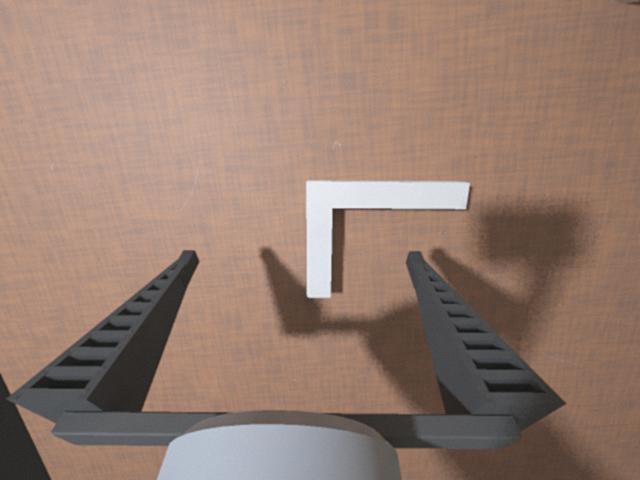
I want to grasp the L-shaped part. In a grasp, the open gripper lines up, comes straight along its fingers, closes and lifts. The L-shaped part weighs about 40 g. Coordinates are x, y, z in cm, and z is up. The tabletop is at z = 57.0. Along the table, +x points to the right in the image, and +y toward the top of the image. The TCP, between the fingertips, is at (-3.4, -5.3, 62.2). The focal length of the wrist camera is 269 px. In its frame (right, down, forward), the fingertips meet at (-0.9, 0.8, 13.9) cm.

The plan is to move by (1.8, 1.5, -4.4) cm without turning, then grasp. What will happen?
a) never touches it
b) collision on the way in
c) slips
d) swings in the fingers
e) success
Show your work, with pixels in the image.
Open fingertips: (251, 212) and (415, 213)
Their height above the table: 0.8 cm
Way in: clear.
The fingers overlap it by 1.1 cm from their tips.
Width at the pads: 1.5 cm
Once gripped, the pads press on it head-on.
Weight: about 40 g
Center of mass: (358, 216)
The pads can hold that.
Answer: e

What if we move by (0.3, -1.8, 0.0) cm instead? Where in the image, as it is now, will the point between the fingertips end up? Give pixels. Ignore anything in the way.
(308, 287)

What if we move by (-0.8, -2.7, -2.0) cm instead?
(291, 287)

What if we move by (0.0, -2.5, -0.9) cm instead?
(304, 292)

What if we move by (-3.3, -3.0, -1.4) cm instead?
(250, 295)

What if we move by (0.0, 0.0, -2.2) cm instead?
(304, 244)

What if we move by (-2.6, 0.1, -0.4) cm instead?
(254, 250)

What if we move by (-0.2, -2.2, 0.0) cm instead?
(299, 295)

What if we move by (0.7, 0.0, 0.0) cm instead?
(314, 256)
